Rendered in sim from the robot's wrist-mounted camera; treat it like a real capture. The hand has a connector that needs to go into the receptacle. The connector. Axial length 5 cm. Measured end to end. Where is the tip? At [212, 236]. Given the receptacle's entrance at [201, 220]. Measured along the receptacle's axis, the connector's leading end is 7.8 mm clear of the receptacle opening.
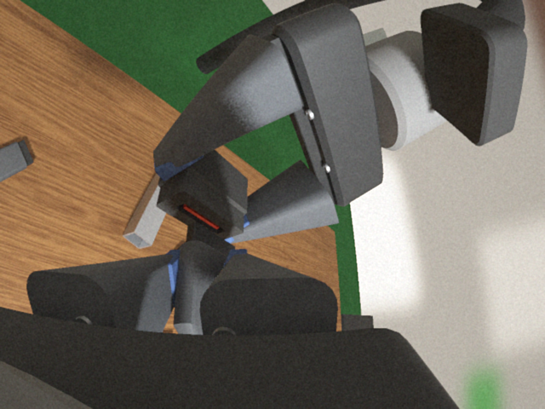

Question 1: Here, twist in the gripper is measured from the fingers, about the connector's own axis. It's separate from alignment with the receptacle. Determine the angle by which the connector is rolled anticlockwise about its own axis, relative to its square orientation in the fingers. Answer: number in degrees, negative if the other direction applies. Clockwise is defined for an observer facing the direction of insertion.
31
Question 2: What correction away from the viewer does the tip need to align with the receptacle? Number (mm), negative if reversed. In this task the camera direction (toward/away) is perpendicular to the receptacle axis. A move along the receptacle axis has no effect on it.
-0.6
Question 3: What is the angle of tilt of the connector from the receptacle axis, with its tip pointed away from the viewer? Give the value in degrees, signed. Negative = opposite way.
1
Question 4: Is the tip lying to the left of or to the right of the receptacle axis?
Right
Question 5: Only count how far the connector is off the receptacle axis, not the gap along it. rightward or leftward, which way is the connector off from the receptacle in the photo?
rightward
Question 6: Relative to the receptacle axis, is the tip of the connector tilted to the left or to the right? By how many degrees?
1° left
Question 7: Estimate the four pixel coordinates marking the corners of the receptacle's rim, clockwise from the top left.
[174, 207], [184, 203], [226, 230], [217, 234]
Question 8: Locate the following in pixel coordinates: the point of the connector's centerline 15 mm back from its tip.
[210, 266]
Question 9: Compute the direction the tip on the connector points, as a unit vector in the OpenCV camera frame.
[-0.04, -0.82, 0.56]
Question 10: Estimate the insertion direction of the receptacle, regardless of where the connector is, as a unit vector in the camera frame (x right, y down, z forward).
[-0.03, -0.83, 0.55]
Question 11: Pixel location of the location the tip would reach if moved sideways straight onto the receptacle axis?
[200, 234]
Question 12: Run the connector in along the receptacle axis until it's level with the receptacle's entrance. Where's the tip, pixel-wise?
[214, 221]
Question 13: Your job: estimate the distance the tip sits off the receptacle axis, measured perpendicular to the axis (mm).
5.9
